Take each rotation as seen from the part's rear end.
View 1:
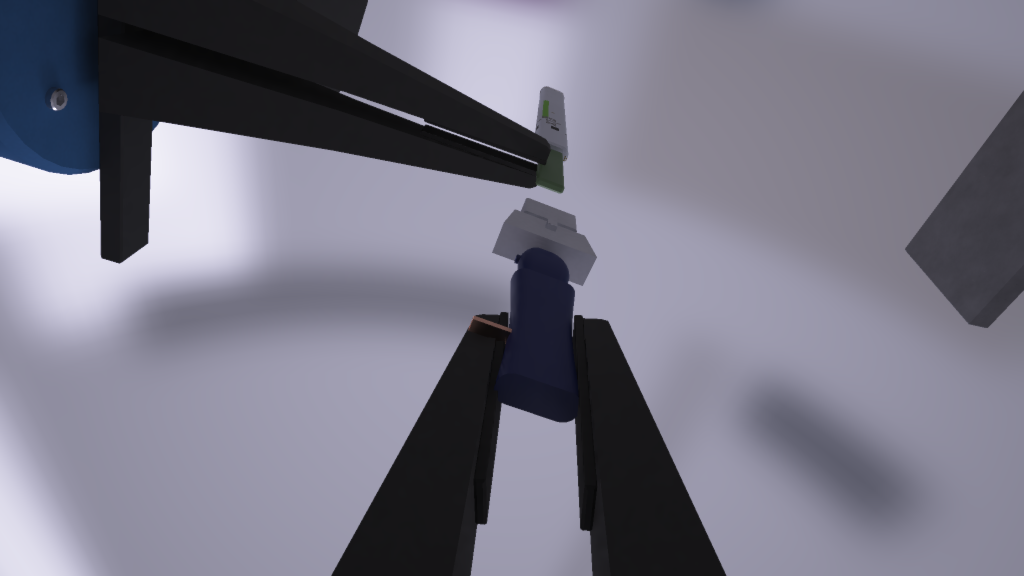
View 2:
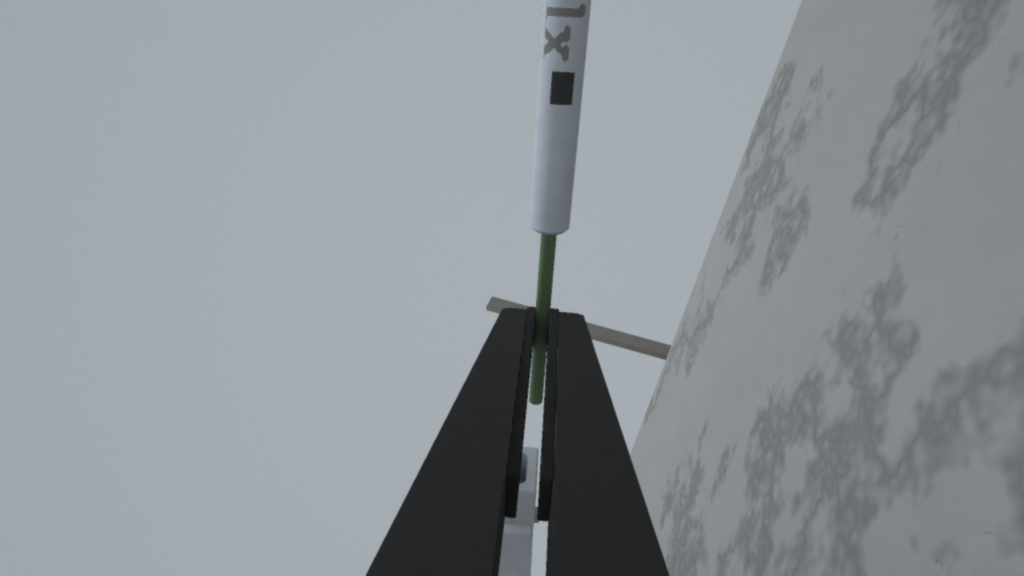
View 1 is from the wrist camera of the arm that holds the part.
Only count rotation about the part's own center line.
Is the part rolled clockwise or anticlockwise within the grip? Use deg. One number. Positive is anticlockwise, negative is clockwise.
-20
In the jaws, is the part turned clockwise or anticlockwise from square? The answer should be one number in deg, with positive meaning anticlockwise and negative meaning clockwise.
-20
